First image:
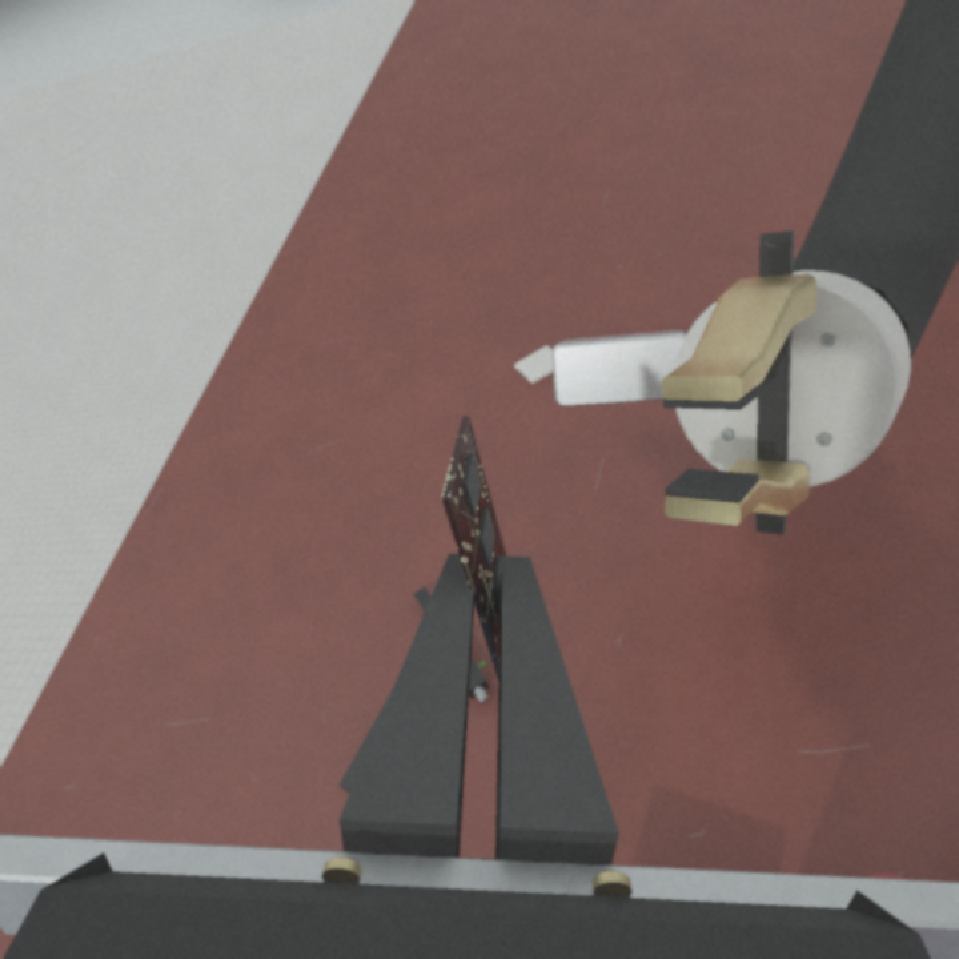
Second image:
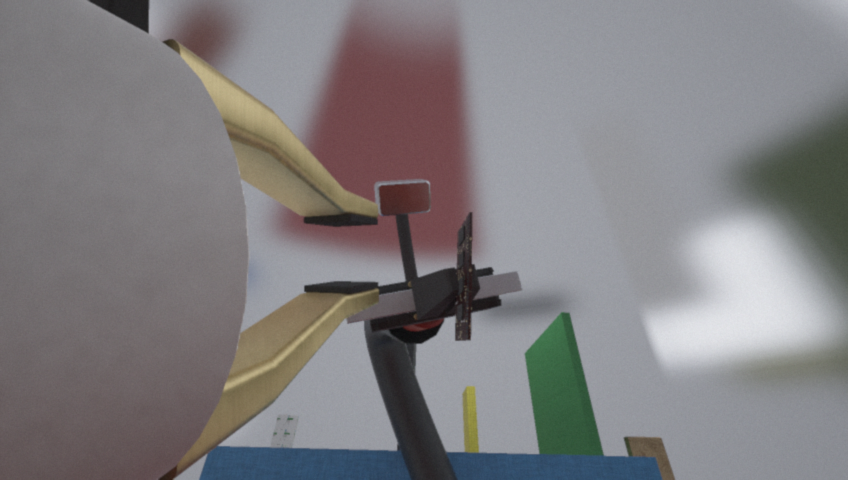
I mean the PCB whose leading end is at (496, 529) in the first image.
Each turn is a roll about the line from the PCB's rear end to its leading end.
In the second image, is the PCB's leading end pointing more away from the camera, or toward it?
Toward

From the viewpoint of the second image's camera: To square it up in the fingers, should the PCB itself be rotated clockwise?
No

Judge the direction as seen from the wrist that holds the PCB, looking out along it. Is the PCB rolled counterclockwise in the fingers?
Yes
